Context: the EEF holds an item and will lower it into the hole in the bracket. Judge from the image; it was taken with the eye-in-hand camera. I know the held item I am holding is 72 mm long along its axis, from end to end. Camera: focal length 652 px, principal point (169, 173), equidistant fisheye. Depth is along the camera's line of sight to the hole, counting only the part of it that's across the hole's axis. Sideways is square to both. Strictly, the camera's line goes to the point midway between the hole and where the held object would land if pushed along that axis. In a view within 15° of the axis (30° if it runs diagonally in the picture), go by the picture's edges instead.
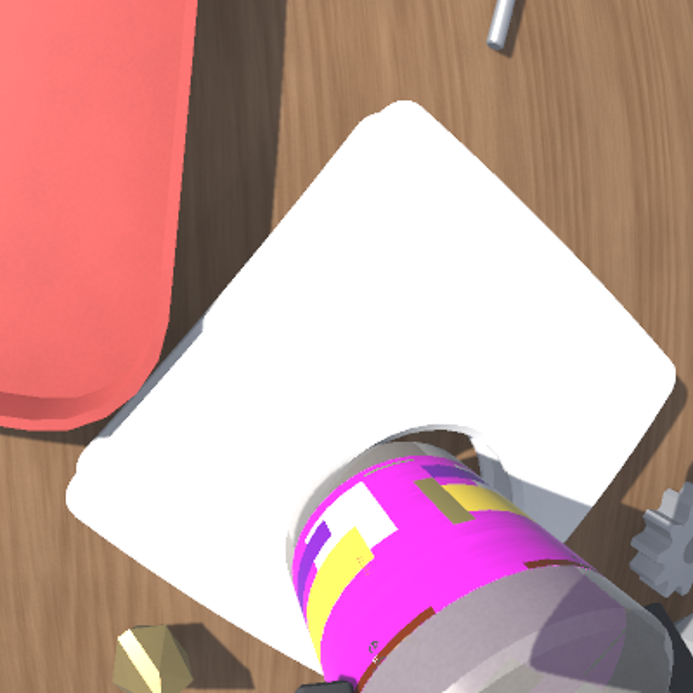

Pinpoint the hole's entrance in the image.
(420, 534)

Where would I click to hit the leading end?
(384, 532)

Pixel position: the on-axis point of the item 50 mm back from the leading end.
(477, 664)

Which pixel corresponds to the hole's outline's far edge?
(466, 596)

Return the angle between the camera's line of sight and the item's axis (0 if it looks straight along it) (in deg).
33.3 degrees

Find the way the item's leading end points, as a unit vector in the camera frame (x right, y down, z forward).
[0.00, 0.07, 1.00]

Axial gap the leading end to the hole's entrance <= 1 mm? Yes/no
yes

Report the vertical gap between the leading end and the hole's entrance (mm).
0.2 mm

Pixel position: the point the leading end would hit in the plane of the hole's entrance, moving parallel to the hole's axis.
(383, 531)

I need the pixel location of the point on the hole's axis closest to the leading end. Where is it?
(420, 534)

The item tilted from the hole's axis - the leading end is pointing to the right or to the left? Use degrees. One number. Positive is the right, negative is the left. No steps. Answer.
0.0

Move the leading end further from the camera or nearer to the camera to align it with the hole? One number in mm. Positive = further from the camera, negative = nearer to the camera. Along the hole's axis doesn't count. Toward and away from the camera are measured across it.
6.7

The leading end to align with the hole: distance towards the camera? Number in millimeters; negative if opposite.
-6.7

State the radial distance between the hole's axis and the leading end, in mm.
9.0 mm

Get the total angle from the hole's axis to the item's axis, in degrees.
0.0 degrees
